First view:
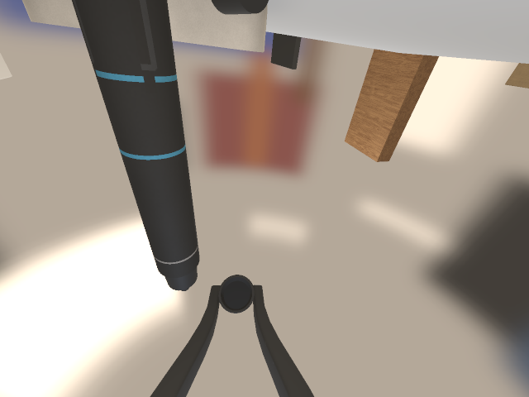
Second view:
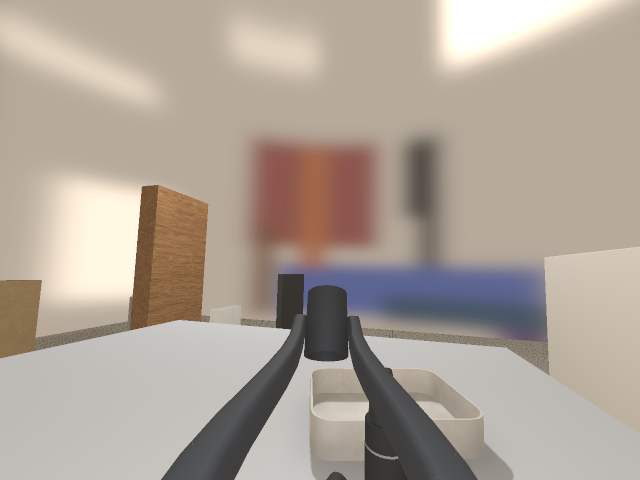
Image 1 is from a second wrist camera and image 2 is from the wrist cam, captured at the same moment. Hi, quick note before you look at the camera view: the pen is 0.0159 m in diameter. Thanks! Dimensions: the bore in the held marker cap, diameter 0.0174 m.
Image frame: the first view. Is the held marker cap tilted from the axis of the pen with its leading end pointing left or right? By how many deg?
6° left
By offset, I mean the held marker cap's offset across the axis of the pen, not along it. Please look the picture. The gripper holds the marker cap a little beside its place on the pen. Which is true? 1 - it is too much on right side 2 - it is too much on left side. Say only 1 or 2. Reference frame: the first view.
1
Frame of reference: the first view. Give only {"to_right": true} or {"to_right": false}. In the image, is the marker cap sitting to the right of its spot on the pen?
{"to_right": true}
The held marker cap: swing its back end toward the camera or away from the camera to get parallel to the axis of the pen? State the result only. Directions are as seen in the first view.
Toward
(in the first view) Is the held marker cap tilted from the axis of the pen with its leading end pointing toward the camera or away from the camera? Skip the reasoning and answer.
Toward
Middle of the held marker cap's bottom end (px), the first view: (236, 293)
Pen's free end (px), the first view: (184, 287)
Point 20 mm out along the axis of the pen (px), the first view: (189, 306)
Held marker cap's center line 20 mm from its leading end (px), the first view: (236, 294)
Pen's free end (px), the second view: (386, 369)
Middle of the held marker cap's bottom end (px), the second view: (326, 356)
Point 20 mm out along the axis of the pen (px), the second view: (386, 324)
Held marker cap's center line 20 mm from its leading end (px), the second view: (326, 314)
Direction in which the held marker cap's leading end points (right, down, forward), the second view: [-0.02, 0.83, -0.56]
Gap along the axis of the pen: 5 mm
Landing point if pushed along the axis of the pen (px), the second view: (325, 368)
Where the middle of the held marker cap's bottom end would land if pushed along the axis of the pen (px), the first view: (236, 288)
